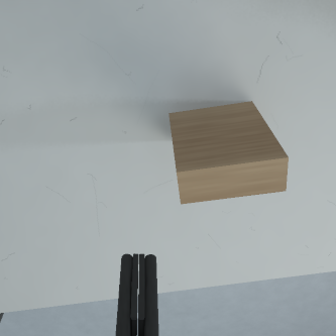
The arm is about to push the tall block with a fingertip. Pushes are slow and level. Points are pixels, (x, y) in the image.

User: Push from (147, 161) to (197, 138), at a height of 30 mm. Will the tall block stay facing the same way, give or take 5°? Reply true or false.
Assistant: false
